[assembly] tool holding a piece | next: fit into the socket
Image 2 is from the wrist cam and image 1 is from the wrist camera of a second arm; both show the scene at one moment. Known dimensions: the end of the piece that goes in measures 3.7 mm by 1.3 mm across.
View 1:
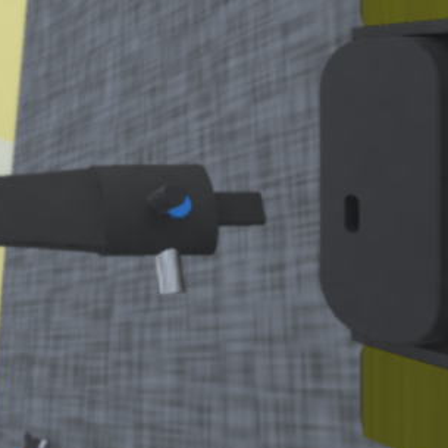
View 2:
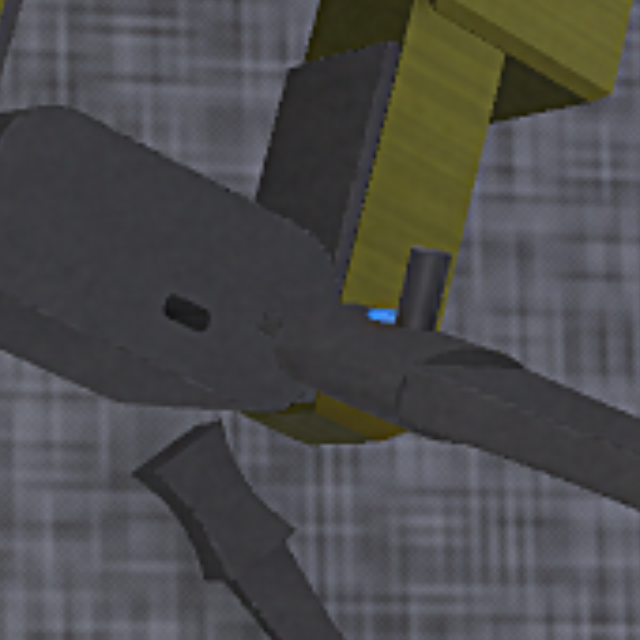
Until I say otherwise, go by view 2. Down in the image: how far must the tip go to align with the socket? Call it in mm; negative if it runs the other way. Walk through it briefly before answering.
Tip at (280, 324), socket at (187, 313)
Gap along the axis ≈ 11.1 mm
Pushed straight in, it lands at (174, 323)
Its miss has a component of 10.1 px down in the image
Scale that way ≈ 13.8 px/mm
Offset = 10.1 / 13.8 = 0.7 mm
Answer: -0.7

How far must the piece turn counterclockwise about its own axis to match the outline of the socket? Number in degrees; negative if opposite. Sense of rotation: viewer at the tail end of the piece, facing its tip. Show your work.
Across its tip, its midline runs from (278, 333) to (282, 314)
Matched to the socket, that would run from (276, 332) to (285, 315)
So it's rolled about 19° counterclockwise
Answer: -19

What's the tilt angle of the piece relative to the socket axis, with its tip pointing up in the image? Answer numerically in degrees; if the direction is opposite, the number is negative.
14

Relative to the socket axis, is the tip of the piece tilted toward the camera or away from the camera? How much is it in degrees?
away, 5°

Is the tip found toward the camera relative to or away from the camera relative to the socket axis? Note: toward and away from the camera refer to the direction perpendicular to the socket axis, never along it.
toward

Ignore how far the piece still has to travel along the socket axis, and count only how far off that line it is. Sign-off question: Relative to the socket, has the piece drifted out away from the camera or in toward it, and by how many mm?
In toward the camera, 1.2 mm

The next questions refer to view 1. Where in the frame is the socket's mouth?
(351, 213)

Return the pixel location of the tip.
(261, 208)

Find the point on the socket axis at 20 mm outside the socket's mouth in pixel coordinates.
(198, 220)

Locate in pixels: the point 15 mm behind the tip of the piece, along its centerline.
(124, 209)

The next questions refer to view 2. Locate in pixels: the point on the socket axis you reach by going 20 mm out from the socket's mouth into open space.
(393, 312)

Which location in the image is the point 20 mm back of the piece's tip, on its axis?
(488, 404)

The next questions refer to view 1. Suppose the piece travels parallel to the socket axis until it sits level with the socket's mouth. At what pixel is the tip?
(343, 205)
